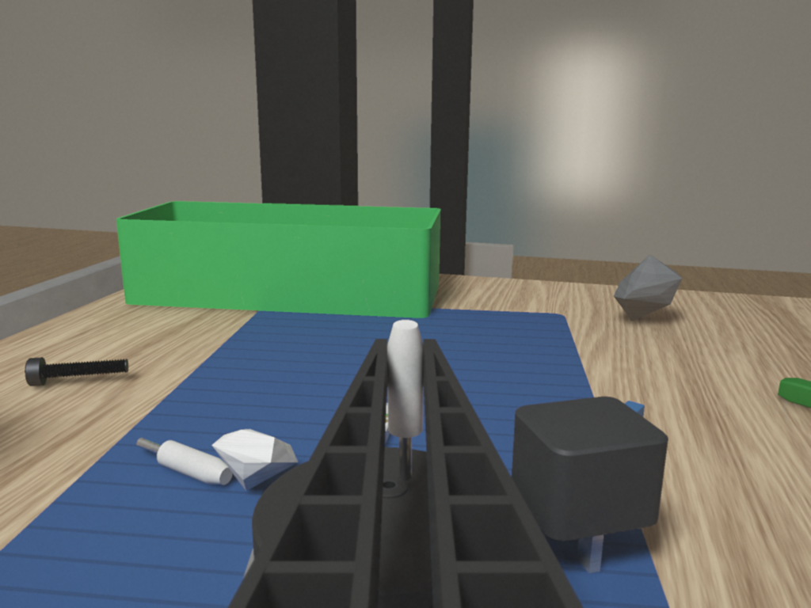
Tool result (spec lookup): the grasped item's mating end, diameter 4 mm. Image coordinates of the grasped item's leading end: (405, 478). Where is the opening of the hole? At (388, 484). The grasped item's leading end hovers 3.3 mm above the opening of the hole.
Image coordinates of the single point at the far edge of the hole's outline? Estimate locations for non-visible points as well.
(388, 481)
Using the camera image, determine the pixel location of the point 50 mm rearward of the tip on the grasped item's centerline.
(405, 332)
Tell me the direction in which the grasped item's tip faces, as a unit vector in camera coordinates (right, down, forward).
[0.00, 0.93, 0.36]
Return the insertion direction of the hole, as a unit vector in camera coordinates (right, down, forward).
[-0.01, 0.96, 0.28]
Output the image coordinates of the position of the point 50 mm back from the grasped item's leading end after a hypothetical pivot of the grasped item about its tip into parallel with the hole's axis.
(406, 327)
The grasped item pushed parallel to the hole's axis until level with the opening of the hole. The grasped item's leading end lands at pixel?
(405, 487)
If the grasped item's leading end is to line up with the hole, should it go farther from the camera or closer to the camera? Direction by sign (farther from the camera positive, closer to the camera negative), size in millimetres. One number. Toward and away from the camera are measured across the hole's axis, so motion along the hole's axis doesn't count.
1.4
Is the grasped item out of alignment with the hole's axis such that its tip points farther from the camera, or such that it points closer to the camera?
Farther
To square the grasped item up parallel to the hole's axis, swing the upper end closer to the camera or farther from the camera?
Farther
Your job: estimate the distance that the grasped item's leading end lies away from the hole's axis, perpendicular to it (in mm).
5.5 mm
